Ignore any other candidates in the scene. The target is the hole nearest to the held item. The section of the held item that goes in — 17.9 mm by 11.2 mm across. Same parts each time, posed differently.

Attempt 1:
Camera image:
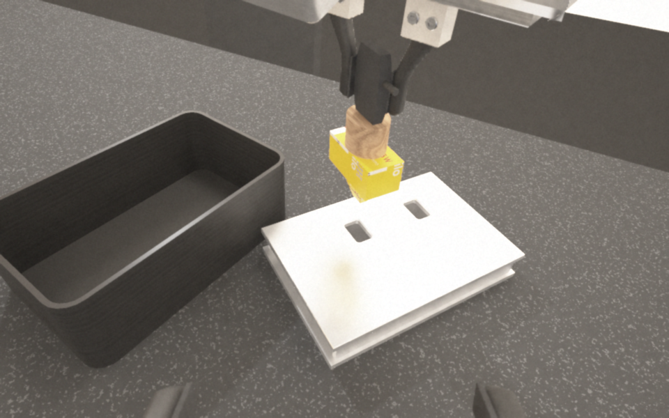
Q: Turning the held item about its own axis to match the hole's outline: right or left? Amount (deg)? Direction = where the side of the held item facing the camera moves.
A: 2° right
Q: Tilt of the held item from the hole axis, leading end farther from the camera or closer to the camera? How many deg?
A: 1° farther
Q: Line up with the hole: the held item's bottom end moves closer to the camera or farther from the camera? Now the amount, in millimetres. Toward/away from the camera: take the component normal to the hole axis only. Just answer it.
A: 1.1 mm farther
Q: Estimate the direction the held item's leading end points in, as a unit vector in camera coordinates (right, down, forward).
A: [-0.03, 0.73, 0.68]

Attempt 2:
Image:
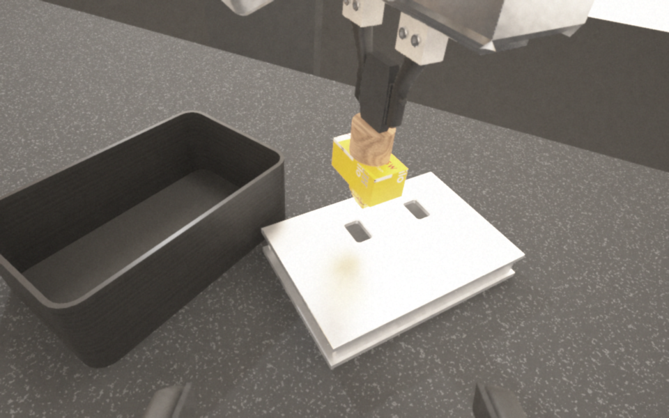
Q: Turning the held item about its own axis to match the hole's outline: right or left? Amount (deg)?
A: 0°
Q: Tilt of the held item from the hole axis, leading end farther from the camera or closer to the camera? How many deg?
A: 0°
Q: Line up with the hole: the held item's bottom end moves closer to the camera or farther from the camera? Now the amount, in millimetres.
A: 0.0 mm
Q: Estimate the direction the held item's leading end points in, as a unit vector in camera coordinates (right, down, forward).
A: [-0.07, 0.73, 0.68]

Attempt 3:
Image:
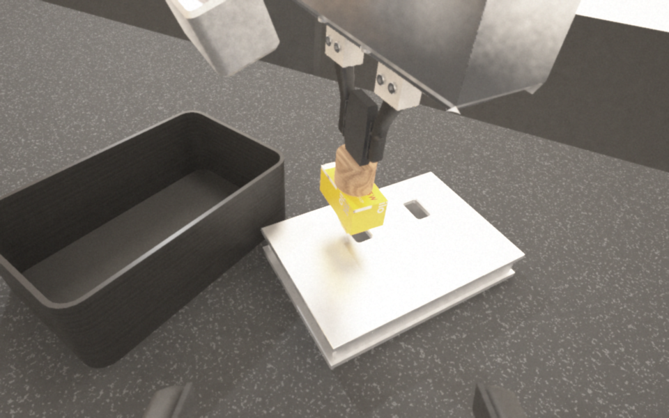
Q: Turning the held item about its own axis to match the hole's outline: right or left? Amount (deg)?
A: 4° right
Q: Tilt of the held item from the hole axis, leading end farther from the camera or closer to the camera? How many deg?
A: 0°
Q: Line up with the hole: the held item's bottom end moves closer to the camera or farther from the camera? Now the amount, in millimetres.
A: 4.7 mm farther
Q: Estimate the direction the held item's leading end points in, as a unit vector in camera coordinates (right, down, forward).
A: [-0.07, 0.73, 0.68]

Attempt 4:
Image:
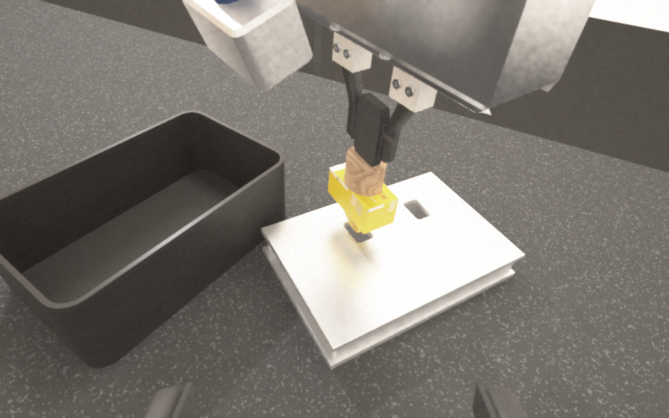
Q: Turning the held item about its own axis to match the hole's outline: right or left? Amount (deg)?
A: 0°
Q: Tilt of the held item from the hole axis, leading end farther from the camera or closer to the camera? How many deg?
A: 0°
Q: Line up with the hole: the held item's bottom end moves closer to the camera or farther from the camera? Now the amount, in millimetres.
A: 1.5 mm closer
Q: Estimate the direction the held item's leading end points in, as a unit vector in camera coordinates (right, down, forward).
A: [-0.07, 0.73, 0.68]

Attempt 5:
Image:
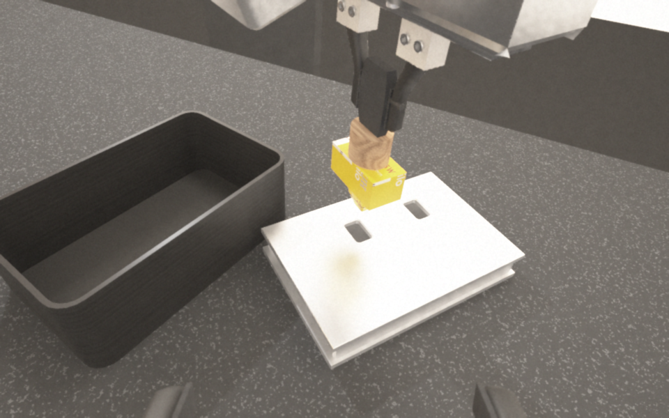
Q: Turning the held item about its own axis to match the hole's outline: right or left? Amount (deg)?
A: 0°
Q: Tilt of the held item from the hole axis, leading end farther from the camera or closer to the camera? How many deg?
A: 0°
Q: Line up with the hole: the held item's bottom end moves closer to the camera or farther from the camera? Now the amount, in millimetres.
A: 0.1 mm closer
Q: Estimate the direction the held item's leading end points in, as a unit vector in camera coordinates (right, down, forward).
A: [-0.06, 0.73, 0.68]
